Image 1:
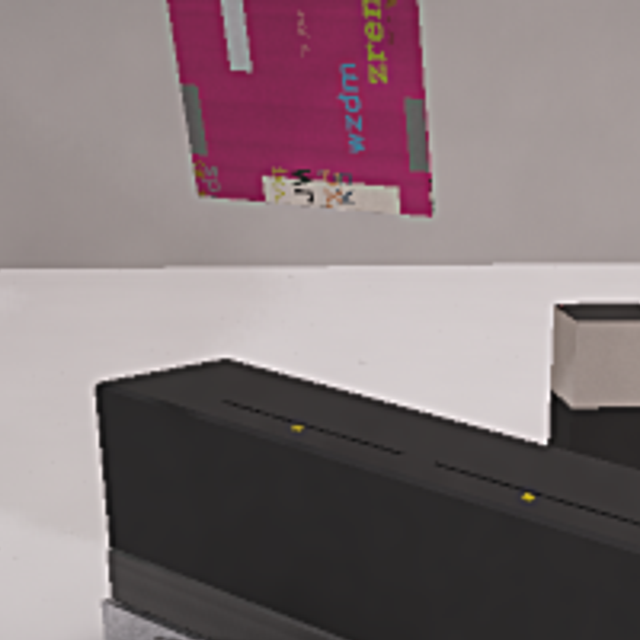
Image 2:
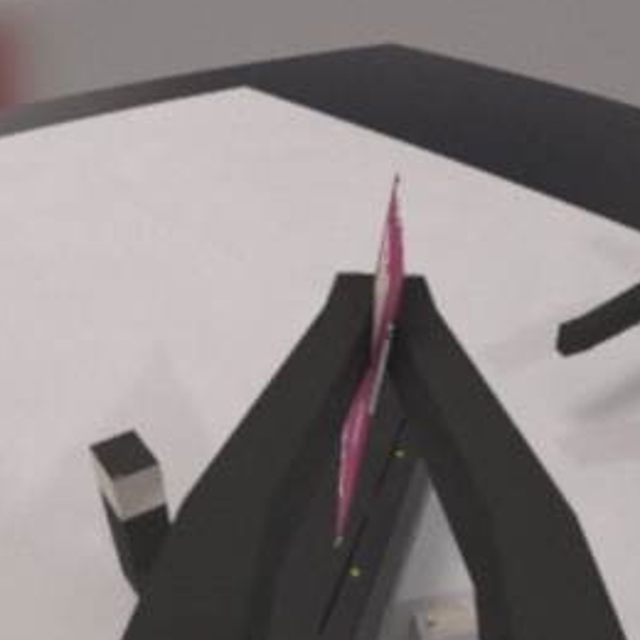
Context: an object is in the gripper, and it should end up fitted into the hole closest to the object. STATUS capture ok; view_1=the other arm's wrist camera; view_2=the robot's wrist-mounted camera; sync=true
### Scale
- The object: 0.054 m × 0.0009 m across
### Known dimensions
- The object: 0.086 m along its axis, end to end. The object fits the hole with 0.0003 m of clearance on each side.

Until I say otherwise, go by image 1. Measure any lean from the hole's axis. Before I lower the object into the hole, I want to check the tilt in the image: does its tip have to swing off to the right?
No
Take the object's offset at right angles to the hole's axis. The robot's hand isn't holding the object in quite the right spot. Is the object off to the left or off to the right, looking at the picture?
It's off to the right.
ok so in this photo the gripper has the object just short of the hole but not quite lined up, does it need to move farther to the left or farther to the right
farther to the left
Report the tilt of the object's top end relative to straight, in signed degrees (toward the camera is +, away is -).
+6°
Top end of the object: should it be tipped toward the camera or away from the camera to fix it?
away
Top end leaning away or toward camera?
toward
